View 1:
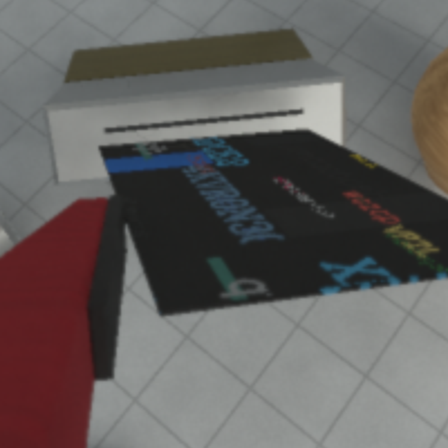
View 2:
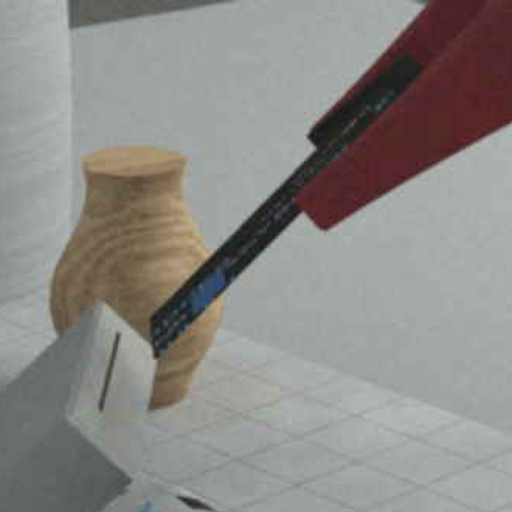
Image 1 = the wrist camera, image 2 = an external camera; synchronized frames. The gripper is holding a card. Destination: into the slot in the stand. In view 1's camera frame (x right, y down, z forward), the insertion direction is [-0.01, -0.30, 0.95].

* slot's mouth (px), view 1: [203, 121]
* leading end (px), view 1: [205, 138]
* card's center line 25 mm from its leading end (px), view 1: [233, 163]
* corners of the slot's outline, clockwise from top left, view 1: [106, 128], [300, 109], [300, 114], [107, 133]
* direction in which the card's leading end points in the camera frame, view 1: [-0.19, -0.28, 0.94]
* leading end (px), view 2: [152, 338]
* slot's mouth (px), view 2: [109, 370]
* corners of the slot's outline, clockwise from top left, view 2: [116, 331], [120, 335], [102, 411], [98, 407]
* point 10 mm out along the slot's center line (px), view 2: [137, 344]
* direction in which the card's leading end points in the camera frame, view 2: [-0.69, 0.70, 0.16]
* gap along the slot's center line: 14 mm
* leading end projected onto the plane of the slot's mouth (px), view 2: [113, 374]
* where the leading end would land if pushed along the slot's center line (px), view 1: [202, 126]

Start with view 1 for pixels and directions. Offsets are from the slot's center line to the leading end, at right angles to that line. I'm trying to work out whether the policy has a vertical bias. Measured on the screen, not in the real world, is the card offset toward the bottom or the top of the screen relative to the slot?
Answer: Bottom

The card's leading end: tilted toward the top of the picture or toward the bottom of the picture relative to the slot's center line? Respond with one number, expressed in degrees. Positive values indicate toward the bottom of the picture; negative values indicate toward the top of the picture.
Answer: 1

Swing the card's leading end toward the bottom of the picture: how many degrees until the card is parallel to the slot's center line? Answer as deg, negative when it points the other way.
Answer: -1

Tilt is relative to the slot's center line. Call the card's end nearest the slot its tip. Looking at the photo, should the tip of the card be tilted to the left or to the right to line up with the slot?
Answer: To the right.

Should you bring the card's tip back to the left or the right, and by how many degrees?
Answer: The right, 11°

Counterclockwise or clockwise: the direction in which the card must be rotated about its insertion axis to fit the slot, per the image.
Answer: counterclockwise

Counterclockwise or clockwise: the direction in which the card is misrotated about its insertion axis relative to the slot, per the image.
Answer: clockwise

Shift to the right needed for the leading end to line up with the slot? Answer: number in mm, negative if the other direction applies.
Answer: 0

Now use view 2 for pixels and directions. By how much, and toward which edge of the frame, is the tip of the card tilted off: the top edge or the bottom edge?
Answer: 2° toward the bottom edge

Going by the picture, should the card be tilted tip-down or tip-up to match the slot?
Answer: tip-up
